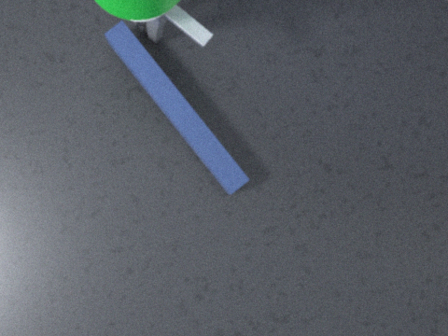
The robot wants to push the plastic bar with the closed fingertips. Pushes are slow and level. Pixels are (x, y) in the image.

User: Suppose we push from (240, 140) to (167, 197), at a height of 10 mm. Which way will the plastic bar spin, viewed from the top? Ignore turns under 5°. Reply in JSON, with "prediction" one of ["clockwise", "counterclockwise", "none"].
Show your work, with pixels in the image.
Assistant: In the image, it goes mostly left.
The center of mass is at (176, 108).
The push's line passes below the center of mass.
Pushing left, below the center of mass, turns it clockwise.
Answer: {"prediction": "clockwise"}
